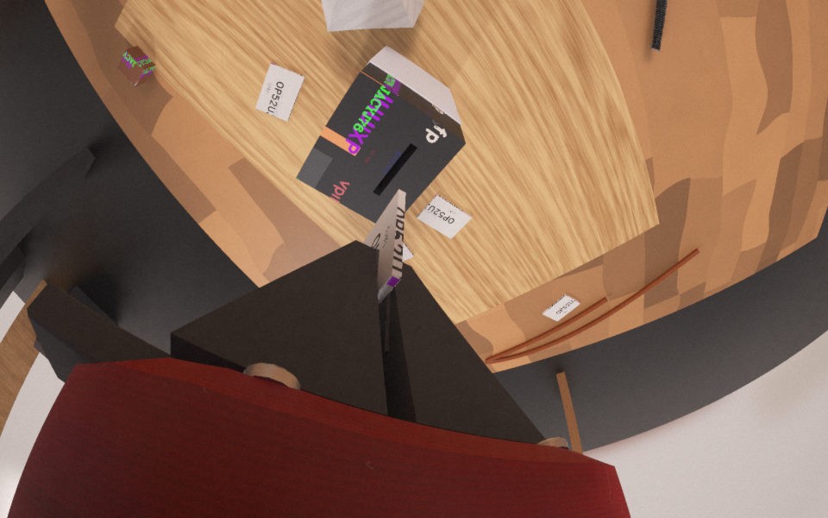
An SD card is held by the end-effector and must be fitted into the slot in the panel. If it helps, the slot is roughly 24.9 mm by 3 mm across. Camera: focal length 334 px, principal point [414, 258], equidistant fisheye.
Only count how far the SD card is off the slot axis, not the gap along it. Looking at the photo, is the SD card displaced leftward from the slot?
Yes
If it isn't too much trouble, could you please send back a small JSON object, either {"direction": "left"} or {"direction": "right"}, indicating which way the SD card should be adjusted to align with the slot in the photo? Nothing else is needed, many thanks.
{"direction": "right"}
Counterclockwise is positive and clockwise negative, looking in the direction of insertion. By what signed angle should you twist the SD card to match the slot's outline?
-4°
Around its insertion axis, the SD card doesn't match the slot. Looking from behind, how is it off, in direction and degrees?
Counter-clockwise by 4°
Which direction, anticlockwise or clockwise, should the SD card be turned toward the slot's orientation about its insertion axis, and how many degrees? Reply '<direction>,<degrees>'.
clockwise,4
